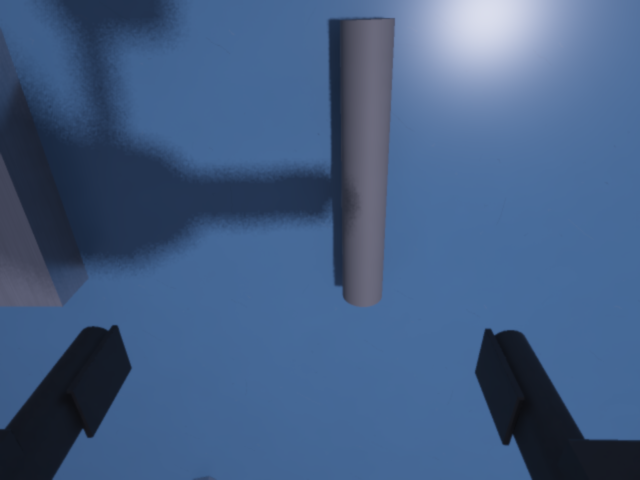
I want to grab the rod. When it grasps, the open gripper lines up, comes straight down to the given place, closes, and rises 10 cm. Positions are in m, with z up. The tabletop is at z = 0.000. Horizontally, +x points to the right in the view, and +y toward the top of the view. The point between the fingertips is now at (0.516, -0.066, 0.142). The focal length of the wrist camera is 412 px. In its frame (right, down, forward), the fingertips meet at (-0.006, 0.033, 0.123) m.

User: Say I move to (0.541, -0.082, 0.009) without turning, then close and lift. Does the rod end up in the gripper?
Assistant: Yes.

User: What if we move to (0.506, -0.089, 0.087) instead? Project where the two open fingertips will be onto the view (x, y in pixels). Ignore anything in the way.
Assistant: (168, 297) and (407, 298)

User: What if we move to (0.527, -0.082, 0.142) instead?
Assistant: (168, 383) and (503, 388)

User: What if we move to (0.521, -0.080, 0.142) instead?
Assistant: (151, 379) and (487, 383)

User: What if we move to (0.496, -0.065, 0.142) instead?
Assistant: (56, 341) and (408, 344)

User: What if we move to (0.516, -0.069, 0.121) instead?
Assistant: (153, 310) and (459, 312)

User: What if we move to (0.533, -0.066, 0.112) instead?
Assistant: (206, 289) and (500, 291)

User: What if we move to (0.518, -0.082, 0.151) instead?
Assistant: (130, 405) and (484, 411)

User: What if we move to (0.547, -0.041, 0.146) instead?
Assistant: (209, 289) and (624, 291)
